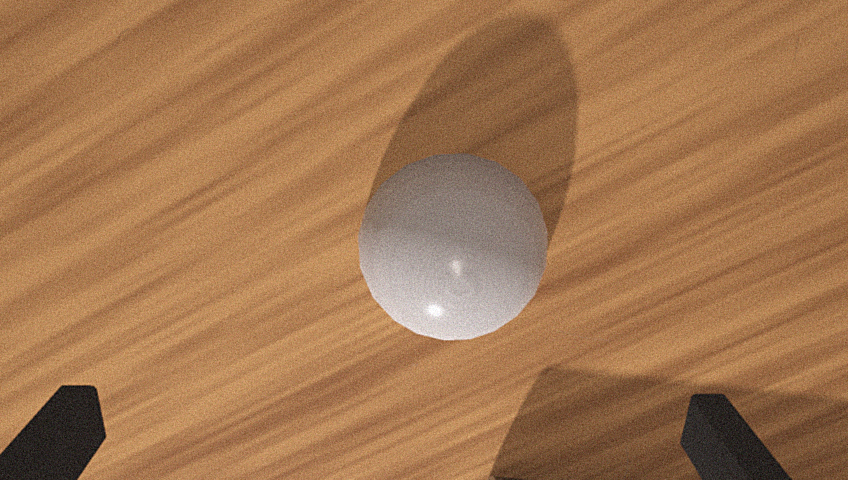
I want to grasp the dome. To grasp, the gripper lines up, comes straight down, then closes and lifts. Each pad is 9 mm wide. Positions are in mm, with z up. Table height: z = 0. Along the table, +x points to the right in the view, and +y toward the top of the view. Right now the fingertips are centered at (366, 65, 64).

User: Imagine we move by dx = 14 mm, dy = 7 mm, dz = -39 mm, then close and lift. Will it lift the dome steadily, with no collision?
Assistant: No.

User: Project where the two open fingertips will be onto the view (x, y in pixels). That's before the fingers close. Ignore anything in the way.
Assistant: (233, 279) and (676, 287)

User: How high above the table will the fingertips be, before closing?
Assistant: 24 mm

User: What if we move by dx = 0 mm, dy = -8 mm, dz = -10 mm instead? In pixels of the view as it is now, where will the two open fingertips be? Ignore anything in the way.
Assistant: (135, 412) and (656, 418)
